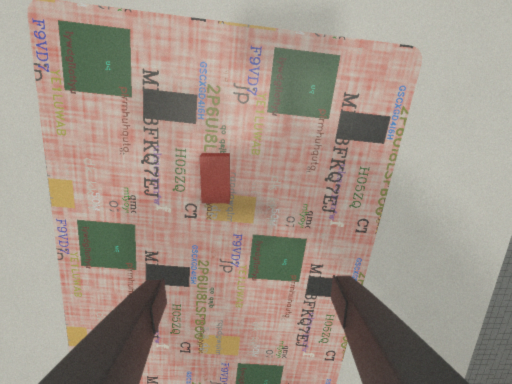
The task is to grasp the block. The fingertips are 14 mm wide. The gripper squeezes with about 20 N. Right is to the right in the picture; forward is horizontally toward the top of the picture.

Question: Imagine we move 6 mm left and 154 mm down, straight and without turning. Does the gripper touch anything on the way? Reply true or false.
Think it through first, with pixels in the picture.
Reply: Path of the gripper's tip: [249, 288] to [241, 187]
Height above the table: 129 mm to -26 mm
After 129 mm, a finger hits the table at [196, 190].
Answer: true

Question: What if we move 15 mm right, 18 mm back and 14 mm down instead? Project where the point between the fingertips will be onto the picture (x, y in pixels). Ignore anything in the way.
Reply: [277, 300]

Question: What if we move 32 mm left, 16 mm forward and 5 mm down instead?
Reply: [182, 254]

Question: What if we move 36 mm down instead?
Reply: [248, 250]

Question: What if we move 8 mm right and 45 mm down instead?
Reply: [262, 242]

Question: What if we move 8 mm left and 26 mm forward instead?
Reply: [230, 239]

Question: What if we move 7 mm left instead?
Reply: [235, 289]

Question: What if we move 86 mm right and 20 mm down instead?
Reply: [405, 262]

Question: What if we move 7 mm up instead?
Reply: [249, 298]
